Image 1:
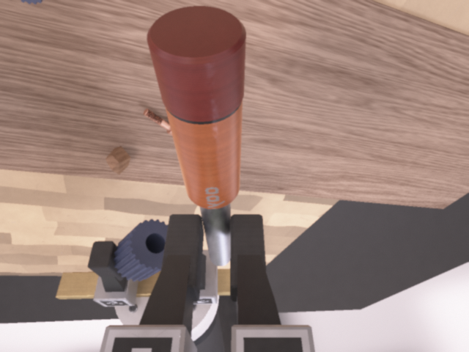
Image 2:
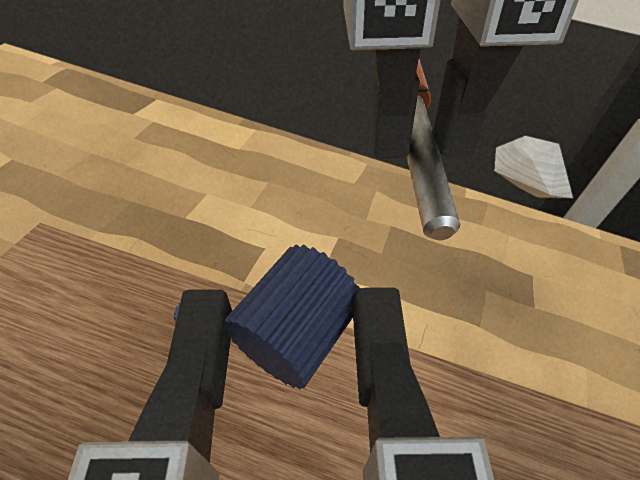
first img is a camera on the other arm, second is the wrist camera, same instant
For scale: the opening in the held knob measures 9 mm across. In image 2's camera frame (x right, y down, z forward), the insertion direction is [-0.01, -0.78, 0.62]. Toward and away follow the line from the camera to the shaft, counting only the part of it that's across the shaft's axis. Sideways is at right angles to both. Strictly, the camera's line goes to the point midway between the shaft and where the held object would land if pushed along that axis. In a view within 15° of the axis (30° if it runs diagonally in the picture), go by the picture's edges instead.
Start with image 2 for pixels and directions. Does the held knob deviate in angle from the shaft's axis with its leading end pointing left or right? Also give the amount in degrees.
34° right
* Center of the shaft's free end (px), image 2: (442, 233)
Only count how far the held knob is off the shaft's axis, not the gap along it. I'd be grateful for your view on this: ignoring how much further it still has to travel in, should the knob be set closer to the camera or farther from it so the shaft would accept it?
closer
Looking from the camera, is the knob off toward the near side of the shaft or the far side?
Far side
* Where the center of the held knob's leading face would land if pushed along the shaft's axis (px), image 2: (322, 256)
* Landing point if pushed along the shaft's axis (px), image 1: (152, 237)
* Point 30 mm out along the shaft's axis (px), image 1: (222, 277)
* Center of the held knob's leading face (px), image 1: (155, 243)
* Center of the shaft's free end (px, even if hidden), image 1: (220, 256)
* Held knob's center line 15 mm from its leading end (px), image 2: (285, 325)
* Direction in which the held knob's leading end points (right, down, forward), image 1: [0.57, -0.45, -0.68]
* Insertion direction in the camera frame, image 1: [0.00, -0.56, -0.83]
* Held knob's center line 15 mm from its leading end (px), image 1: (142, 252)
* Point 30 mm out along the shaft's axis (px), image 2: (474, 354)
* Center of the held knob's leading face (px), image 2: (323, 278)
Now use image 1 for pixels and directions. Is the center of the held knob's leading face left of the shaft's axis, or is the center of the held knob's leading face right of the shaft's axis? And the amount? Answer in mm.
22.9 mm left
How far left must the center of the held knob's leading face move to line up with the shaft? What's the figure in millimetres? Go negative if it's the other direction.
-22.9
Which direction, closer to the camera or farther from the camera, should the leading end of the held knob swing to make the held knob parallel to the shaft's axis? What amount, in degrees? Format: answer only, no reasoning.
16° farther
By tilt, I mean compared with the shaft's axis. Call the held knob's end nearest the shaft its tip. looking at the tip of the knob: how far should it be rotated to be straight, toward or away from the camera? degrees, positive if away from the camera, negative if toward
+16°
